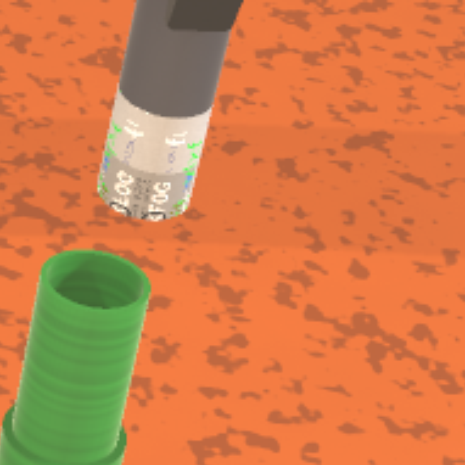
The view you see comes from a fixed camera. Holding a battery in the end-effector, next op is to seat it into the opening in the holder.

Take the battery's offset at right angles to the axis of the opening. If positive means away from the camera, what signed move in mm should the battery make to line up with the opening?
-1.8 mm
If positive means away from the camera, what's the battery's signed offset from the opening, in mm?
+1.8 mm
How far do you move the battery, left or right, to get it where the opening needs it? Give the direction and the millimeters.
5.7 mm left
